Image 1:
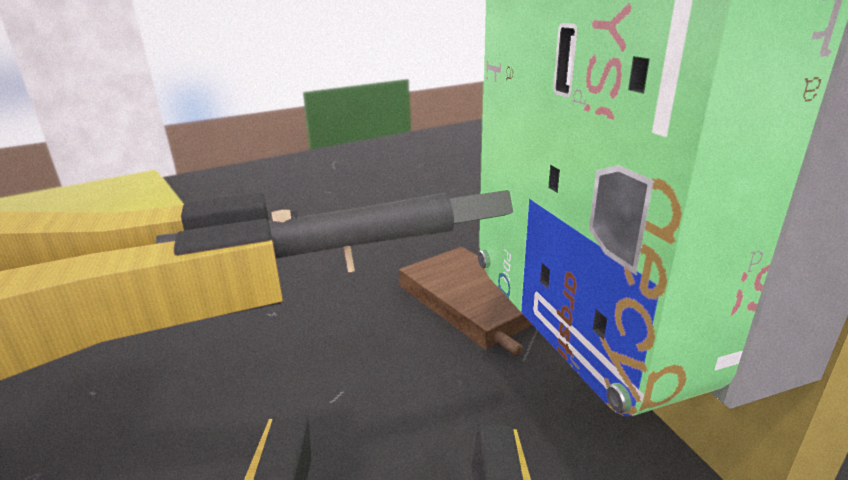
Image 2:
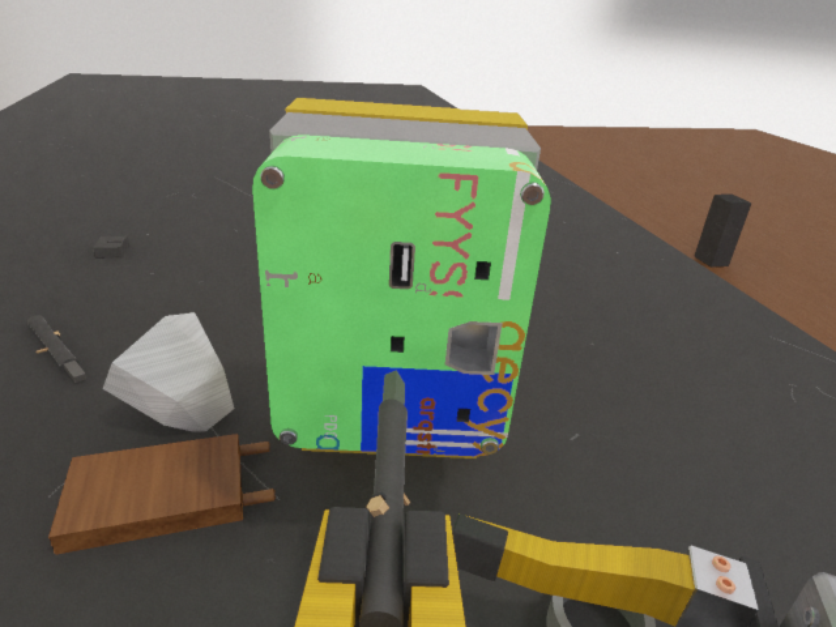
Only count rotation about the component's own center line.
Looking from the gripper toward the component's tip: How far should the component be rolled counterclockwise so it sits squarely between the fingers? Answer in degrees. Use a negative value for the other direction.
-29

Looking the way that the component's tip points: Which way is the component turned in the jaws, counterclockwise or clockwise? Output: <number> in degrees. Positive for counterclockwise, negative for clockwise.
29
